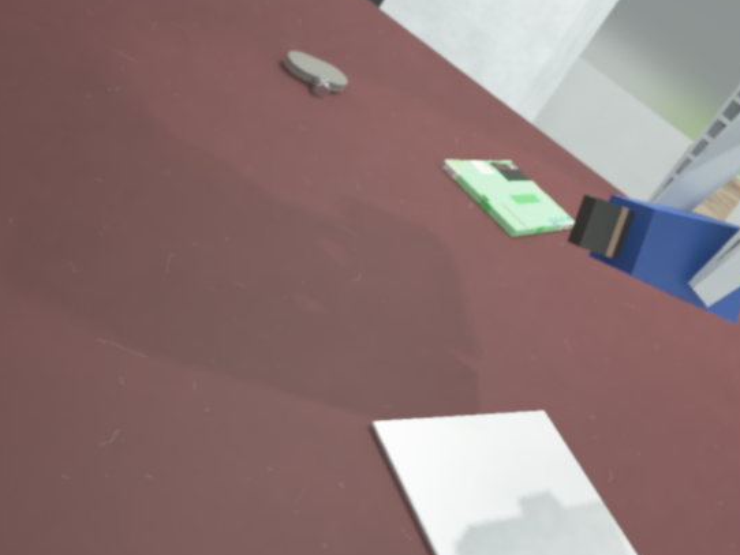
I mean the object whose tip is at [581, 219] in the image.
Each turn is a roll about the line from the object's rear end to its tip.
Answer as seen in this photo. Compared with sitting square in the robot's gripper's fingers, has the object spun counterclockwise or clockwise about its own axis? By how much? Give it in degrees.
19° counterclockwise

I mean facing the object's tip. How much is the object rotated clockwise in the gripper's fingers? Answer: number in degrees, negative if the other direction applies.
-19

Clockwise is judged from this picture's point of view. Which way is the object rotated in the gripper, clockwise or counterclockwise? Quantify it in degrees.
19° counterclockwise
